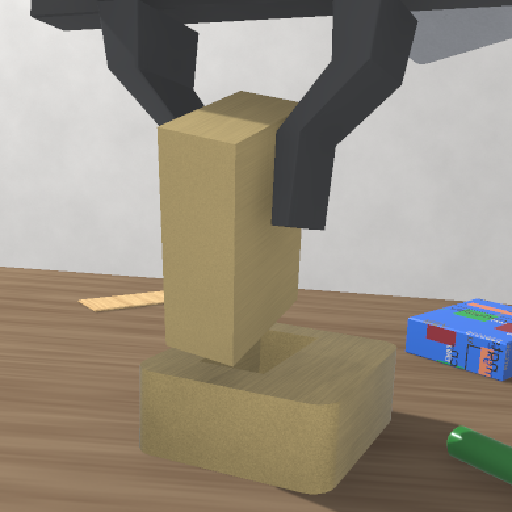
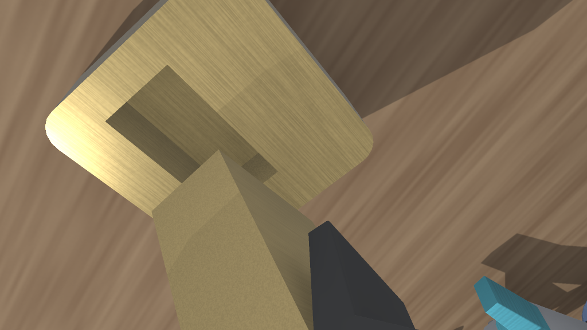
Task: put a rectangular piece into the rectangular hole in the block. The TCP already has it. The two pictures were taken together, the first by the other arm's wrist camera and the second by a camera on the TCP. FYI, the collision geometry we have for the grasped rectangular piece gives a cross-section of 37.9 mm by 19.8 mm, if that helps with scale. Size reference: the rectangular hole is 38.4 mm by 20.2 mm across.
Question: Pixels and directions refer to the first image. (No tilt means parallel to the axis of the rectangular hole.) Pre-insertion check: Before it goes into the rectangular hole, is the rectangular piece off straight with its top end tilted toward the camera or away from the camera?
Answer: Its top end is tilted 16° toward the camera.

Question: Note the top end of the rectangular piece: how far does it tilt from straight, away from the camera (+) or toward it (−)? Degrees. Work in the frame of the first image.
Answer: -16°

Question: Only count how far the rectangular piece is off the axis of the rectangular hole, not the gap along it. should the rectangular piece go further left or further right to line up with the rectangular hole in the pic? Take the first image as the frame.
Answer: further right

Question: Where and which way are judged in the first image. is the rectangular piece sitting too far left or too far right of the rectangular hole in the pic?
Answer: too far left

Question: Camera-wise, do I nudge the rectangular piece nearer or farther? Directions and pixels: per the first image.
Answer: farther

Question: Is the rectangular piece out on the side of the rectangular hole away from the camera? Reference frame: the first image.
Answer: No

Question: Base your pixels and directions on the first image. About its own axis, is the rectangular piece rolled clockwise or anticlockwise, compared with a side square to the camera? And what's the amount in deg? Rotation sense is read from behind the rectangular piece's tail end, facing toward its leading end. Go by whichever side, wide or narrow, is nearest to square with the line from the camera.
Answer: 29 deg clockwise

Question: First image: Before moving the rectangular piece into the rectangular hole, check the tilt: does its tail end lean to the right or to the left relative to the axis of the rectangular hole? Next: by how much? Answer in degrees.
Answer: 1 deg left
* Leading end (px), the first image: x=235, y=321
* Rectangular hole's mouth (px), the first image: x=262, y=349
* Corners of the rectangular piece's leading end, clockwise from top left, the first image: x=165, y=345, x=238, y=282, x=297, y=299, x=232, y=366
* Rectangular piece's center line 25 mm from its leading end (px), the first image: x=236, y=240
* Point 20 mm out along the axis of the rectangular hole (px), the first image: x=265, y=284
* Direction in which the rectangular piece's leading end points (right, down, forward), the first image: [-0.09, 0.87, 0.48]
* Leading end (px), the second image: x=241, y=216
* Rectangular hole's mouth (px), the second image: x=197, y=148
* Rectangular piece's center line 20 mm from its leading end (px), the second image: x=271, y=280
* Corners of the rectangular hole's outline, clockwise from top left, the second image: x=105, y=121, x=167, y=64, x=278, y=171, x=221, y=215
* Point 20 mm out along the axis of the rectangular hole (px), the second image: x=193, y=193
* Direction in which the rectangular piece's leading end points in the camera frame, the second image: [-0.40, -0.57, 0.72]
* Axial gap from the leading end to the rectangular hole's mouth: 12.4 mm
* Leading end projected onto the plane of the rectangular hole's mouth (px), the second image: x=238, y=188
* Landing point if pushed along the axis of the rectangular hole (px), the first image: x=234, y=363

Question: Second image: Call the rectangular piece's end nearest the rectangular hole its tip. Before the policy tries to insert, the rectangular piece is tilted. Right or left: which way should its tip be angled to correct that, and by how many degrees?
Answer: Right, 15 degrees

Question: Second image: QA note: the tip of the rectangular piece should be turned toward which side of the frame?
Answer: Right
